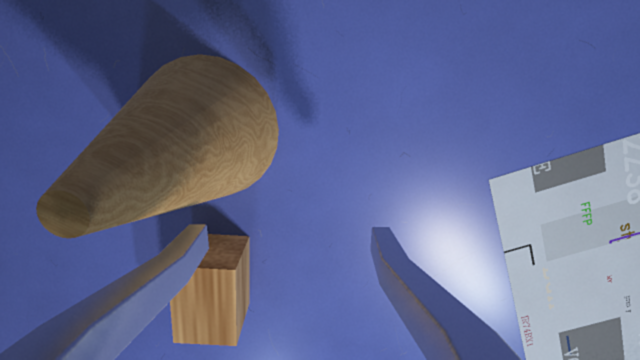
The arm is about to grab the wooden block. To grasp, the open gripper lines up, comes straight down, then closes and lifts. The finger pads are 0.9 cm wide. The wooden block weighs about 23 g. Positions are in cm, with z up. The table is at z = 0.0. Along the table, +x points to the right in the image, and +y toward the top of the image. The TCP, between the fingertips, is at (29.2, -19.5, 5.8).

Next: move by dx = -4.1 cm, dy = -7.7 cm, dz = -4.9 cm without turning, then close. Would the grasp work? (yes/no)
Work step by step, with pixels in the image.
Open fingertips: (173, 325) and (276, 326)
Their height above the table: 0.9 cm
Way in: clear.
Between the pads: nothing. They close 0.3 cm to the side of it.
Answer: no

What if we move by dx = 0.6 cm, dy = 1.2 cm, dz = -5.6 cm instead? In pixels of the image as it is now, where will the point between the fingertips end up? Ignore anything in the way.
(312, 160)

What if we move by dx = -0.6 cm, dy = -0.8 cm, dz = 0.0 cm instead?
(272, 260)

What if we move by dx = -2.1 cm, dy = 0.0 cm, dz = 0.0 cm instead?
(227, 238)

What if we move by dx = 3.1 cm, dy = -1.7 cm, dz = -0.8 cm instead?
(376, 270)
